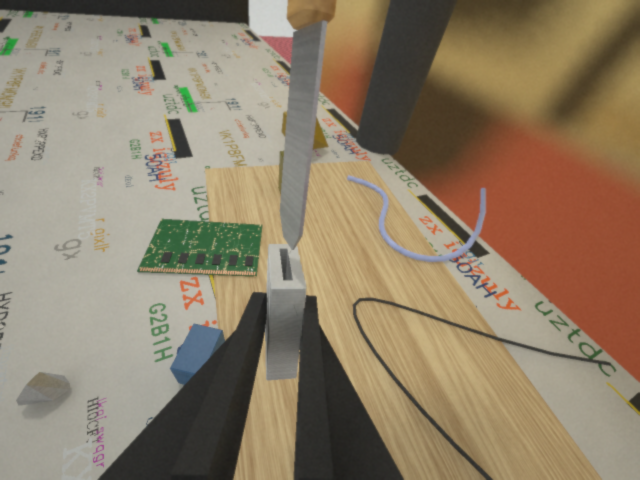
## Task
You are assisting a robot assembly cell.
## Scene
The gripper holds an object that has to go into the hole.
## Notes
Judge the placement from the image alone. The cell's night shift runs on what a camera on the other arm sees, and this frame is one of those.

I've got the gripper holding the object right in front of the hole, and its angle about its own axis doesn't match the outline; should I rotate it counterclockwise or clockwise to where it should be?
Rotate it 13° clockwise.
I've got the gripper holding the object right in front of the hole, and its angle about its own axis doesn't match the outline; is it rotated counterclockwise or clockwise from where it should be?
It's rotated 13° counterclockwise from where it should be.
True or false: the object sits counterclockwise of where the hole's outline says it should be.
True.
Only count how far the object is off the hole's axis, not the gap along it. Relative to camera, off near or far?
Near
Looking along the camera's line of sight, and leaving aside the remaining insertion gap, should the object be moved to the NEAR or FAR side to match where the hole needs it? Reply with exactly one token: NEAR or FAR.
FAR
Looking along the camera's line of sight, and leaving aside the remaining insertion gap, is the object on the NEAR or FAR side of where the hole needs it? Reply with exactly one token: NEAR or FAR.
NEAR
